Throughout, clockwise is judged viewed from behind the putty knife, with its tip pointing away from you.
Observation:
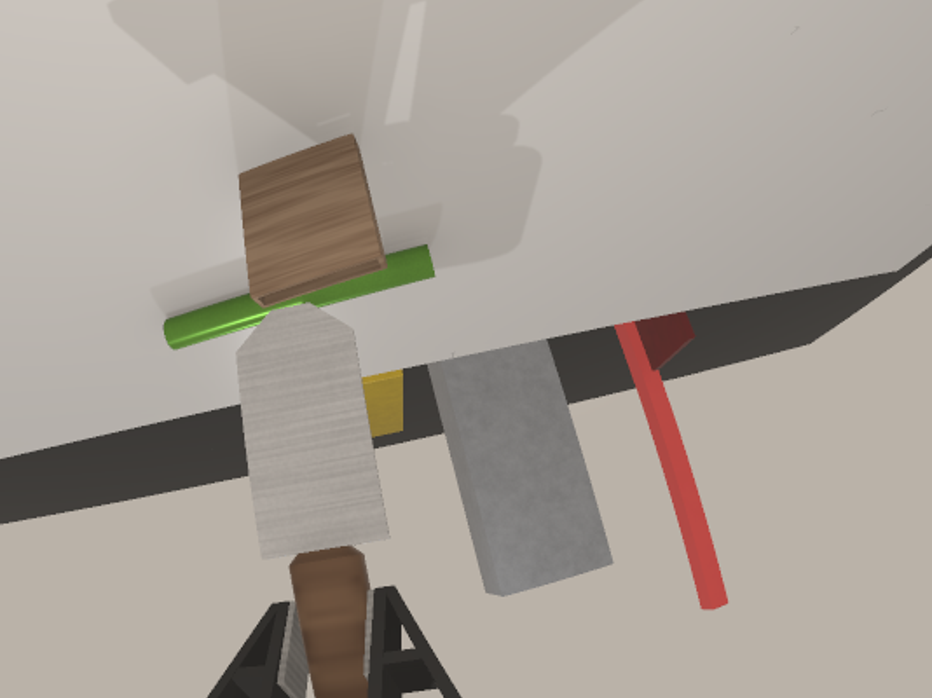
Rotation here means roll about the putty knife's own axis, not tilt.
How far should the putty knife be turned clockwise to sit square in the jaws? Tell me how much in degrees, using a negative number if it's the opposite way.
-8.1
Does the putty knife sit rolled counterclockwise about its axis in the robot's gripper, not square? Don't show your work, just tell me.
No
